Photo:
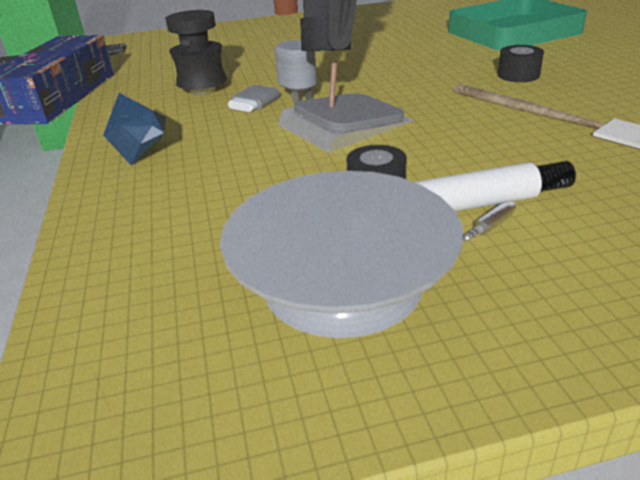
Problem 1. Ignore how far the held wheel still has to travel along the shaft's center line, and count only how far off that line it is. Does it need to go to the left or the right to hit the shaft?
right
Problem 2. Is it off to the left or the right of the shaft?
left
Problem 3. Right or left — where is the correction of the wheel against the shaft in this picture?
Right
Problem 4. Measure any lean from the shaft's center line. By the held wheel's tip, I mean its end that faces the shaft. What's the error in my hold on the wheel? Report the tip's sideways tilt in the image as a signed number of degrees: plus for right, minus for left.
5°
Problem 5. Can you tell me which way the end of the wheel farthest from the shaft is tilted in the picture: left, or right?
Left
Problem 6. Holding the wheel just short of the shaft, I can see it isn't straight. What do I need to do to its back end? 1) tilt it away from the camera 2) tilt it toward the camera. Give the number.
2
